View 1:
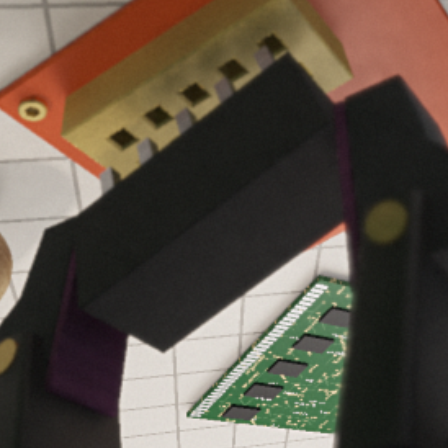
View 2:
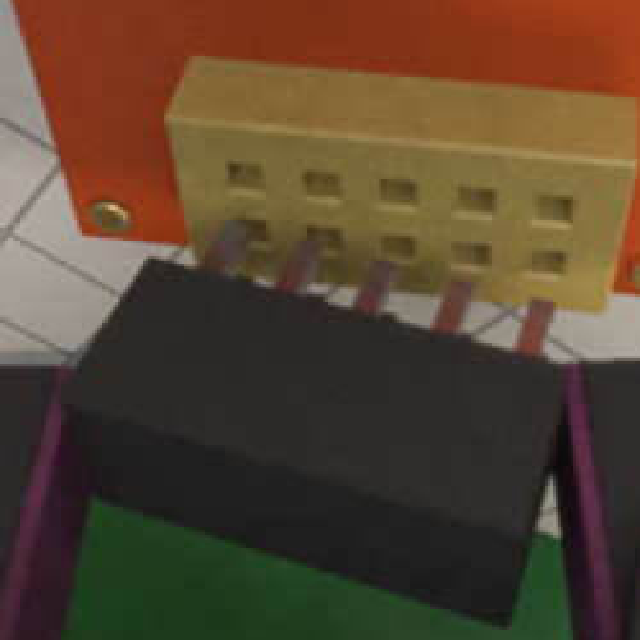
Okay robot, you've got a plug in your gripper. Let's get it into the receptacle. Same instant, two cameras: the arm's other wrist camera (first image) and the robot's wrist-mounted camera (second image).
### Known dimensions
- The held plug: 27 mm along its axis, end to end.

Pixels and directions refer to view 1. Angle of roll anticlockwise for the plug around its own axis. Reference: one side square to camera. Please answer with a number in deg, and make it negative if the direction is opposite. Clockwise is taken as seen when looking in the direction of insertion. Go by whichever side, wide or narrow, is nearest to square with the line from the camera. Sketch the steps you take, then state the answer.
Across its leading end, its midline runs from (121, 190) to (283, 65)
Square to the camera, that would run from (98, 163) to (299, 96)
So it's rolled about 24° anticlockwise
=> +24

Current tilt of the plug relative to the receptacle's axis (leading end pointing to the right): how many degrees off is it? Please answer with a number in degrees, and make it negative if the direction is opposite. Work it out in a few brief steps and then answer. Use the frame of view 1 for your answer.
Leading end at (200, 129)
20 mm back along its center line: (228, 213)
If it were straight, that would be at (209, 226)
The difference has a component of 20.5 px to the right
At about 7.09 px/mm, that's 20.5 / 7.09 = 2.9 mm
Its back end leans asin(2.9 / 20) = 8° that way, so its leading end points to the left
=> -8

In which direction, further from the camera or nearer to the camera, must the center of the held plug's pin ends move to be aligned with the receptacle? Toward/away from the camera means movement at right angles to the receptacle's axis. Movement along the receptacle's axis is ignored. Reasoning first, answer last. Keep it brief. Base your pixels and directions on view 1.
View 1: leading end at (200, 129), receptacle at (208, 107)
View 2: leading end at (386, 294), receptacle at (396, 223)
Let g be the gap along the axis, d the offset away from view 1's camera, and s the offset to the right in view 1
s ≈ -1.6 mm
In view 1 it looks 3.3 mm out along the axis: 0.68 g + 0.74 d + 0.01 s = 3.3
In view 2 it looks 7.3 mm out along the axis: 0.72 g - 0.63 d - 0.3 s = 7.3
Solving: g = 7.4 mm, d = -2.3 mm
=> further

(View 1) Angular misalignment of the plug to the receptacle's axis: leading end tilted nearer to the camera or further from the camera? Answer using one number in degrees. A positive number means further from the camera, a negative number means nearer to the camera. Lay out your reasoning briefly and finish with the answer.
If it were straight, the plug would be seen about 44° from end-on
It's seen about 39° from end-on
Its back end leans 44 - 39 = 5° nearer to the camera, so its leading end points further from the camera
=> +5
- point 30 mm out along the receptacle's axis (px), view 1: (222, 249)
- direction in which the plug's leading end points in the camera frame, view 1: [-0.29, -0.54, 0.79]
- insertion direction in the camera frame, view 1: [-0.15, -0.64, 0.75]
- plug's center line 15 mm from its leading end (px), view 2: (334, 409)
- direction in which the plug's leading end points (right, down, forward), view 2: [0.31, -0.69, 0.66]
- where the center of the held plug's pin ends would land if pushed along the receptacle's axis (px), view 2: (397, 242)
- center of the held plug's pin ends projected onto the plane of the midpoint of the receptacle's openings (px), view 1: (197, 98)

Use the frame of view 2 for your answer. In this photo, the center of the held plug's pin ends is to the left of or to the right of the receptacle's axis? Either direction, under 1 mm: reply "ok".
ok

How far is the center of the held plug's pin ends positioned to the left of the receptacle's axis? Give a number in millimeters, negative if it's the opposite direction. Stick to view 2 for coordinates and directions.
-0.5

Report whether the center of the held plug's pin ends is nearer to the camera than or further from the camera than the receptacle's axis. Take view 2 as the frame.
further

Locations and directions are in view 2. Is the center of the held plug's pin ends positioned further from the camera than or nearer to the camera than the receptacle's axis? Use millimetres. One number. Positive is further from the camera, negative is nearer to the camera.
+2.8
